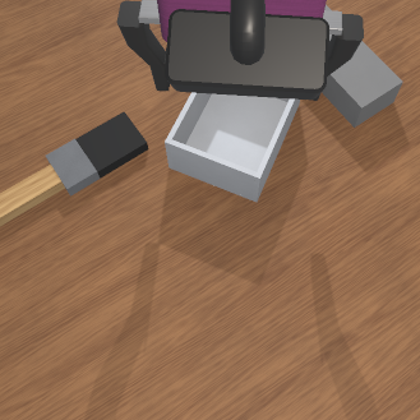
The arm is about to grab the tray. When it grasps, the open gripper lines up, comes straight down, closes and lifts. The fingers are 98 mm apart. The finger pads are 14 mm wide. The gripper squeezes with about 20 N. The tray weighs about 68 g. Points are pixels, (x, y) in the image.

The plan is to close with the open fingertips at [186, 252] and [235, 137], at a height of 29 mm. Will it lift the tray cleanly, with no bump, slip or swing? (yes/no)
yes
